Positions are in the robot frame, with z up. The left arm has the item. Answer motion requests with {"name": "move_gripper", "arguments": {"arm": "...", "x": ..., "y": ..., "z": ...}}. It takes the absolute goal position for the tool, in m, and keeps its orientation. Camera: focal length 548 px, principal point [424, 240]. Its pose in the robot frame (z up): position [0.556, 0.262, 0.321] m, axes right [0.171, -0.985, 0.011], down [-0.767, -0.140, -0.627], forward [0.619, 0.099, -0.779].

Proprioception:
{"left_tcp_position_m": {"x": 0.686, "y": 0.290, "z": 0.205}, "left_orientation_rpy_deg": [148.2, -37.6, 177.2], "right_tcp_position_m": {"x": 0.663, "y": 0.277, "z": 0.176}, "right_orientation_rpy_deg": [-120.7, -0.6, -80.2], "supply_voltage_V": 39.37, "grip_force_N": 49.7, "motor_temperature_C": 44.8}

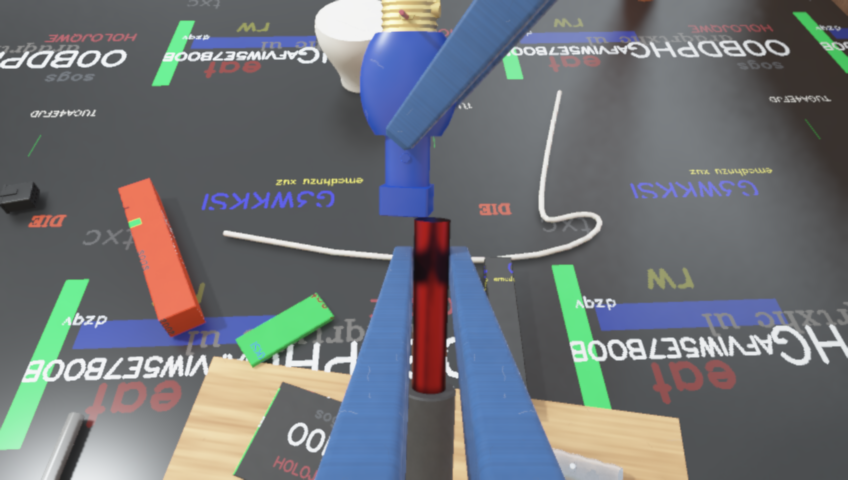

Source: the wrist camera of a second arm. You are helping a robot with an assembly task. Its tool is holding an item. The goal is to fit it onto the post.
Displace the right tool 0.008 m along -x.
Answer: {"name": "move_gripper", "arguments": {"arm": "right", "x": 0.655, "y": 0.277, "z": 0.176}}
